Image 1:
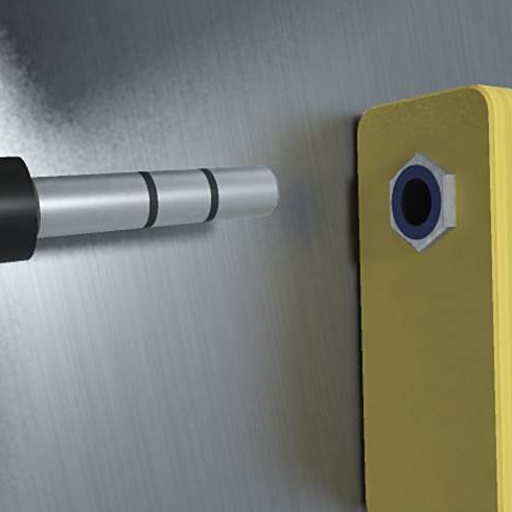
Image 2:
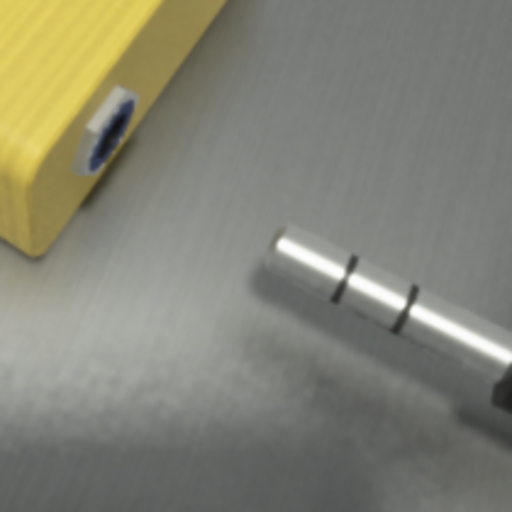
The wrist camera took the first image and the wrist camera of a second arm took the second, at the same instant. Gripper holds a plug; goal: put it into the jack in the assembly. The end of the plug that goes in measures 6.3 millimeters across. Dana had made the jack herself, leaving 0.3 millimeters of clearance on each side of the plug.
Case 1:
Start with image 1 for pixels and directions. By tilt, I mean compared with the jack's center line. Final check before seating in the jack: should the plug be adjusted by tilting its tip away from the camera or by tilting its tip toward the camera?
It should be adjusted by tilting its tip 1.5° toward the camera.
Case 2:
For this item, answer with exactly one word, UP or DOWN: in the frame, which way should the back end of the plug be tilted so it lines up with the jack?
UP
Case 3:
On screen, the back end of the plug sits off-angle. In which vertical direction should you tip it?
Up
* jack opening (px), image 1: (415, 202)
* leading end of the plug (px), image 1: (270, 190)
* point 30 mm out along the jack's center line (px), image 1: (230, 202)
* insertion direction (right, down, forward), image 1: [0.80, -0.02, 0.60]
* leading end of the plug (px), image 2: (271, 242)
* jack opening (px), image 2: (111, 135)
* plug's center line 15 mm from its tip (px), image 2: (387, 301)
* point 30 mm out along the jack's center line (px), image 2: (318, 257)
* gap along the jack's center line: 24.4 mm
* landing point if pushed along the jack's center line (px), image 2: (105, 144)
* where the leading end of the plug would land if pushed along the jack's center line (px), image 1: (415, 191)
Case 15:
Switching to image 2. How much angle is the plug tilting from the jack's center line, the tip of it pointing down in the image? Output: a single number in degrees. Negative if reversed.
+4.2
